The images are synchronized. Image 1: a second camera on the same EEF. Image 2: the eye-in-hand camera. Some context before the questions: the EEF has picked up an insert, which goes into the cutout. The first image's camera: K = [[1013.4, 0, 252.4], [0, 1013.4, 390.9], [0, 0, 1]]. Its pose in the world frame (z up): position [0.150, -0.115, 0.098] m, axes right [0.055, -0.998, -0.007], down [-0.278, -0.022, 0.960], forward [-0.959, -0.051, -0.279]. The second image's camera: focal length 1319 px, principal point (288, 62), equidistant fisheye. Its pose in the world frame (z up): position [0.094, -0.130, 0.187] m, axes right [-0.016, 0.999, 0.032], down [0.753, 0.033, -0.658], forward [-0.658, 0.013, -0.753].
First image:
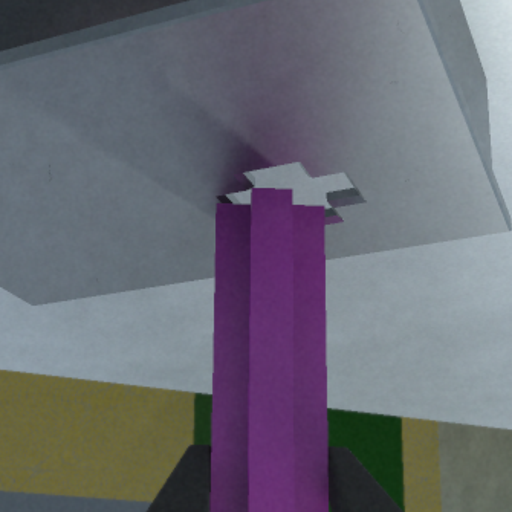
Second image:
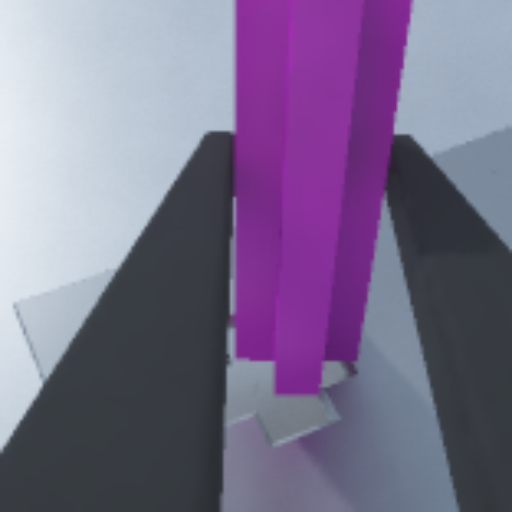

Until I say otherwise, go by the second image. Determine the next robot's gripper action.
Roll the insert 24° anticlockwise, as seen from its rear end. Shift the insert 2.9 mm to the left and 4.8 mm nearer to the camera. Then slide it straight in.
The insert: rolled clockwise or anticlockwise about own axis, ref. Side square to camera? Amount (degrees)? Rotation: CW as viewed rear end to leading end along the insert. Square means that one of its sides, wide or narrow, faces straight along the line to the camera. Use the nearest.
4° anticlockwise
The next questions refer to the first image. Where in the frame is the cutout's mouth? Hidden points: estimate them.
(291, 199)
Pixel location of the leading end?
(269, 213)
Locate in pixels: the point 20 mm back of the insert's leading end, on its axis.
(269, 333)
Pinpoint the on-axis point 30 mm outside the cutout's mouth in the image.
(292, 387)
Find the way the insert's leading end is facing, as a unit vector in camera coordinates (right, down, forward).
[0.01, -0.96, 0.28]
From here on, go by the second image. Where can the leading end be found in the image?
(295, 340)
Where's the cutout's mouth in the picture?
(273, 370)
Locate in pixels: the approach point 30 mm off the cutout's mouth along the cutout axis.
(278, 251)
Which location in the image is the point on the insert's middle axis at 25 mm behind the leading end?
(303, 241)
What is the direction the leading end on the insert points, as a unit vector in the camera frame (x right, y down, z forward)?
[-0.03, 0.66, 0.75]
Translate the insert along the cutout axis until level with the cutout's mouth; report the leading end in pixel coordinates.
(295, 341)
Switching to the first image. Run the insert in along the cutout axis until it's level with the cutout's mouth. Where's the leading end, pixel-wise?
(269, 212)
